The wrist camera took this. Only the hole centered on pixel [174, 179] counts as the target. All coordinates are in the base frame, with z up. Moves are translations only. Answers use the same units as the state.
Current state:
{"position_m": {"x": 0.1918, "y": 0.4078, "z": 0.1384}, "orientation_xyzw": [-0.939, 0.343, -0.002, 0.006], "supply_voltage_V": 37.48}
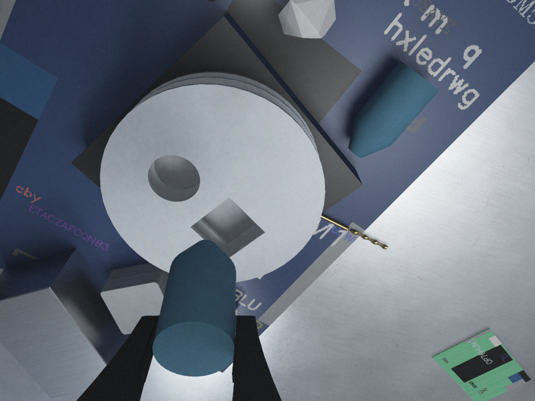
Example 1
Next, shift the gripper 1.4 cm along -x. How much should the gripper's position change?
{"x": -0.0140, "y": 0.0000, "z": 0.0000}
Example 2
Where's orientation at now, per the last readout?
[-0.939, 0.343, -0.002, 0.006]
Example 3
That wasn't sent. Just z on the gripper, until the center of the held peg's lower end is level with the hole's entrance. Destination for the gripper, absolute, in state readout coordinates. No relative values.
{"x": 0.1918, "y": 0.4078, "z": 0.0930}
